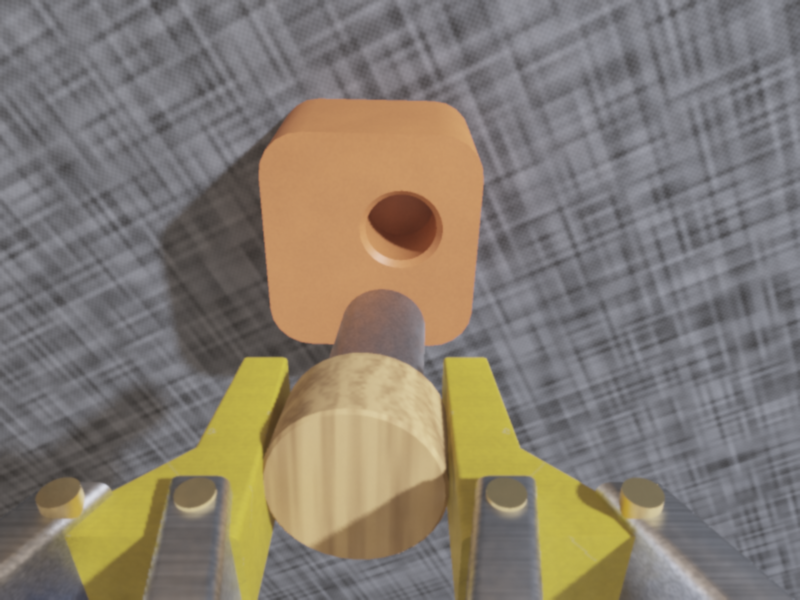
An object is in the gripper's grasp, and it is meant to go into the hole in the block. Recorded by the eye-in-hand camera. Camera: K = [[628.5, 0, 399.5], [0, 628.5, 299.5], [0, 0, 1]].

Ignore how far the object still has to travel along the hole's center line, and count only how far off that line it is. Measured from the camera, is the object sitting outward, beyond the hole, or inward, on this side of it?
Outward
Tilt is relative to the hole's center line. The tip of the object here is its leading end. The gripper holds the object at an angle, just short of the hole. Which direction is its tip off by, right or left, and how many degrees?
Right, 3.3 degrees
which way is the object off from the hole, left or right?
left
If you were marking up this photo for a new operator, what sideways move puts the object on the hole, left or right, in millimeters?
Right, 3.5 mm
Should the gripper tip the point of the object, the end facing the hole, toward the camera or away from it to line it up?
Toward the camera
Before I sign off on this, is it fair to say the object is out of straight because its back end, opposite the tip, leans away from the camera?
No
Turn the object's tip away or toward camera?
toward
